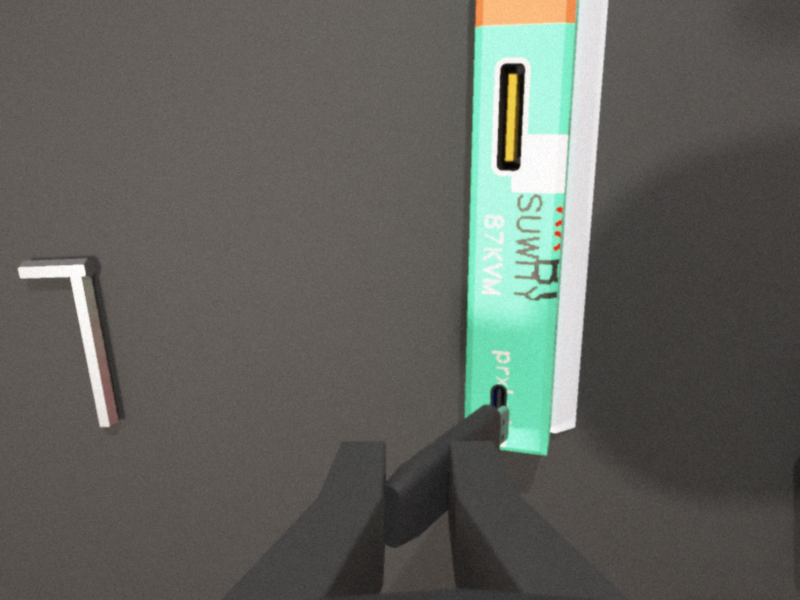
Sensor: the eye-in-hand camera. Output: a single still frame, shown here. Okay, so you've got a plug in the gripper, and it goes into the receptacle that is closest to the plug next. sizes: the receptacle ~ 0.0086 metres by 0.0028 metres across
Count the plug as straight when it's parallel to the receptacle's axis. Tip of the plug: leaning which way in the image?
Right

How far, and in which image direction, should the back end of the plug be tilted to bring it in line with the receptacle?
18° to the right

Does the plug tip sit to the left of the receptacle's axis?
No

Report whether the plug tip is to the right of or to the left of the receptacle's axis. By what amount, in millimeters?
Right, 3 mm

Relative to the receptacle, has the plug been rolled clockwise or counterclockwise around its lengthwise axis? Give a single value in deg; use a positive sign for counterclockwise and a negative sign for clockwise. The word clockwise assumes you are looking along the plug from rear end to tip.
0

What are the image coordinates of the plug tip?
(504, 422)

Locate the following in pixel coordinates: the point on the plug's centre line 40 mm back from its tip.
(402, 507)

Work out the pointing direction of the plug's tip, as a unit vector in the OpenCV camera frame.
[0.56, -0.22, 0.80]

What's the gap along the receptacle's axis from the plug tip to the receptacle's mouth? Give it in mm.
10 mm

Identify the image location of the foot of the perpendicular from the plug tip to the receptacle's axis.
(492, 420)

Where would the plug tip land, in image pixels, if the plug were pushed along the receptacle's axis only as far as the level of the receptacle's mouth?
(510, 405)

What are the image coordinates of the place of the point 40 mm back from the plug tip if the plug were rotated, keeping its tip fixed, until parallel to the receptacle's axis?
(471, 526)
